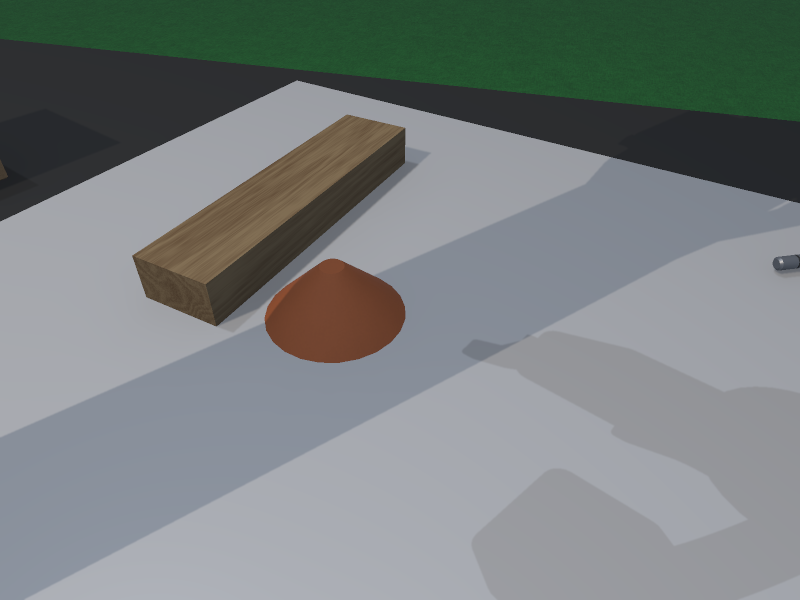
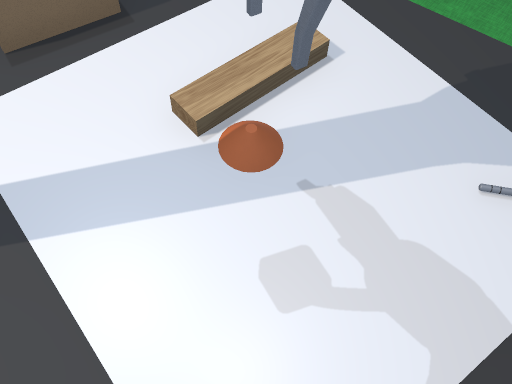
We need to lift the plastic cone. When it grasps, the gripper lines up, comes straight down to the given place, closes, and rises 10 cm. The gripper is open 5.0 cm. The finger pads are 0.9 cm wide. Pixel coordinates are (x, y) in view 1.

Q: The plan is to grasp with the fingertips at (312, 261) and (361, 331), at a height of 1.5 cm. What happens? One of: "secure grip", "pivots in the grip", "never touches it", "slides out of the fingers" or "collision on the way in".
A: slides out of the fingers
